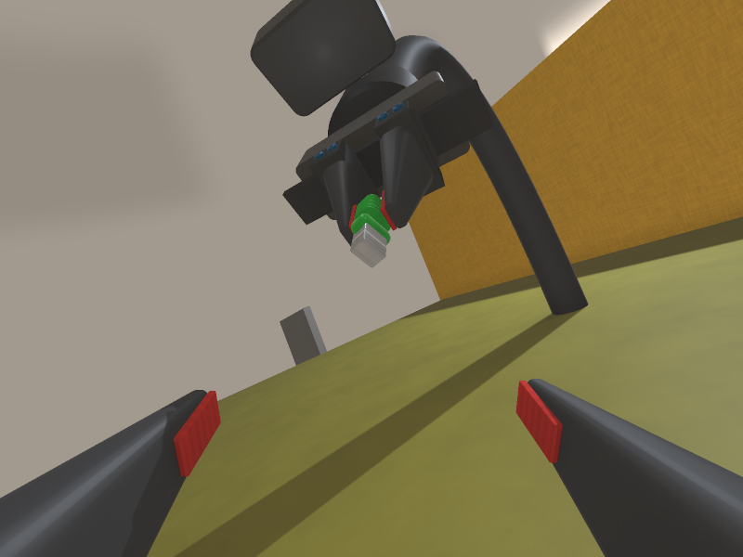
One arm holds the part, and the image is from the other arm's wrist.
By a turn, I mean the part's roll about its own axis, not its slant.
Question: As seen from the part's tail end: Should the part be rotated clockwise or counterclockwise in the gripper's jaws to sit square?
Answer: Counterclockwise
